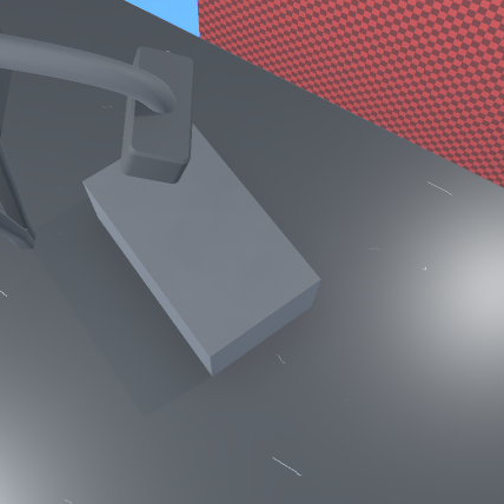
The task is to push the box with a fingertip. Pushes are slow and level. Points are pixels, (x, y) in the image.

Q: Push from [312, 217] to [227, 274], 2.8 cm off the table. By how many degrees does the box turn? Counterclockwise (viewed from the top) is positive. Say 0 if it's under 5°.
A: -26
